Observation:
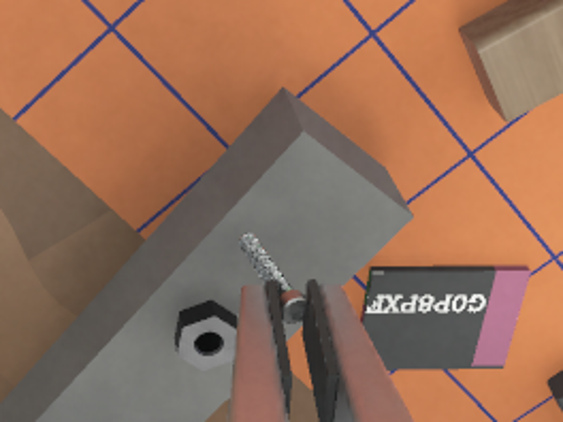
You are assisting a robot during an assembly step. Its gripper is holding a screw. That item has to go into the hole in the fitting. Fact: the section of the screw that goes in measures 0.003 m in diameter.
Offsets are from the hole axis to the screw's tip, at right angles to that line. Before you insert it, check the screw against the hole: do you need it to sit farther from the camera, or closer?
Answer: Farther

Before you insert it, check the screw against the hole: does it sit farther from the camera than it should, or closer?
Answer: Closer

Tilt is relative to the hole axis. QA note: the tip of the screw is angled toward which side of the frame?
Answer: Left

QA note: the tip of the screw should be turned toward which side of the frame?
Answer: Right

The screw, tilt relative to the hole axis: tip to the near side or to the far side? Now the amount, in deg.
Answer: Near side, 4°
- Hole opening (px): [208, 344]
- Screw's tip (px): [247, 240]
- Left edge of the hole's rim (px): [196, 347]
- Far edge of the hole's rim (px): [211, 353]
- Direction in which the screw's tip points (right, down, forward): [-0.29, -0.55, 0.78]
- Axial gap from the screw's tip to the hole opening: 2 mm
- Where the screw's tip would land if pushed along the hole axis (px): [244, 233]
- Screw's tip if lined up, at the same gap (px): [210, 352]
